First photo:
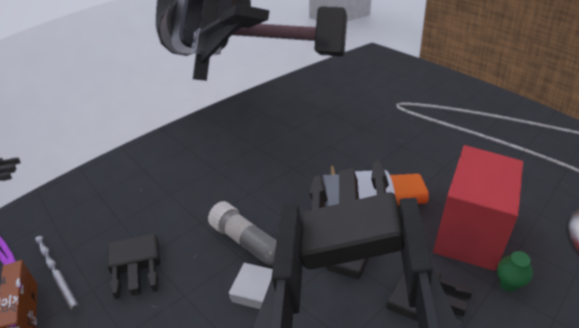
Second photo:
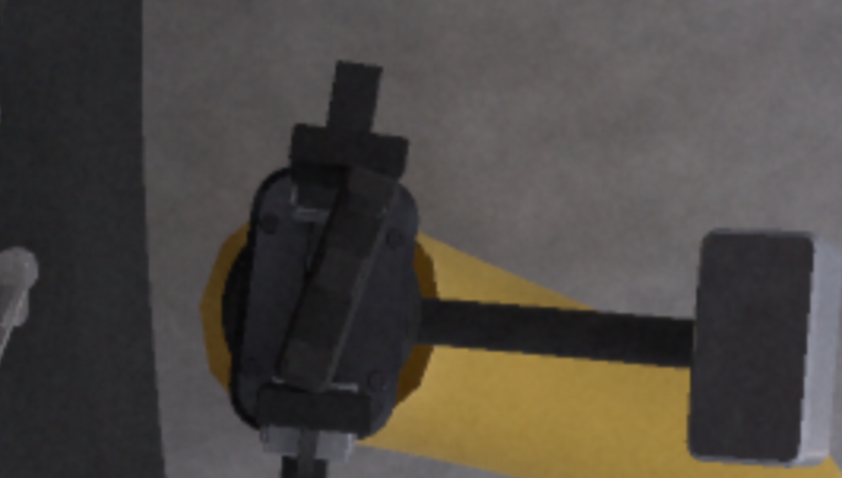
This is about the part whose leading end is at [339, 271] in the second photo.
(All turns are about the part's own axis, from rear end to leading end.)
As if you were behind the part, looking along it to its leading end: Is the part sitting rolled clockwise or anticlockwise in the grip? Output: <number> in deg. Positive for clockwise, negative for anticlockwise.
-13
